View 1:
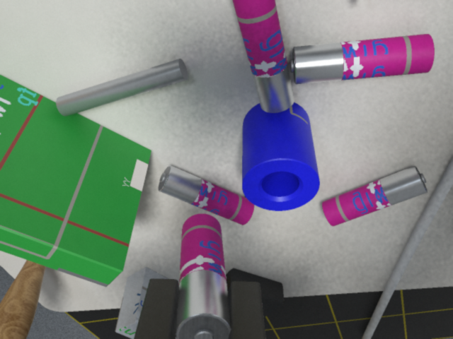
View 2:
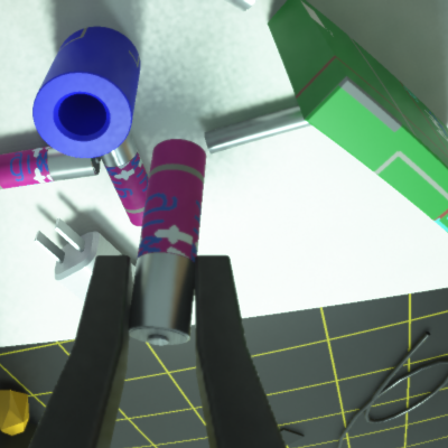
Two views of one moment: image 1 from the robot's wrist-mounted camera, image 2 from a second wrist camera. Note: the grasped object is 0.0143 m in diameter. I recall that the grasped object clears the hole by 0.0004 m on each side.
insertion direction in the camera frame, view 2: [-0.01, -0.73, 0.69]
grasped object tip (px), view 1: (201, 229)
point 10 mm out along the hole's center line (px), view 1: (282, 206)
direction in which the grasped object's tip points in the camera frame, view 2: [0.09, -0.92, 0.39]
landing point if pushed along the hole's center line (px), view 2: (180, 113)

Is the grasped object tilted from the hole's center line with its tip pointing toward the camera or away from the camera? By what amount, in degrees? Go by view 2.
21 degrees toward
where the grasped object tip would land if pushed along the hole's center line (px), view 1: (205, 185)

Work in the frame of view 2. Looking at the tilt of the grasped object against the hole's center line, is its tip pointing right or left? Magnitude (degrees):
1 degree right

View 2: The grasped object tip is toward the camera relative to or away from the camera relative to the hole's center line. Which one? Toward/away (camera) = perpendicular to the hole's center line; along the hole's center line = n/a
toward
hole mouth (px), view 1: (280, 187)
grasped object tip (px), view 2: (179, 153)
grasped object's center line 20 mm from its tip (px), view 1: (202, 263)

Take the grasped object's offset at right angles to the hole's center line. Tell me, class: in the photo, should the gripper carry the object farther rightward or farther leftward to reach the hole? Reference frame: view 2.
It should carry it farther leftward.
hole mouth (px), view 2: (81, 117)
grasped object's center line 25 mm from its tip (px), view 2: (169, 237)
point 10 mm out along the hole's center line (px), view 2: (76, 134)
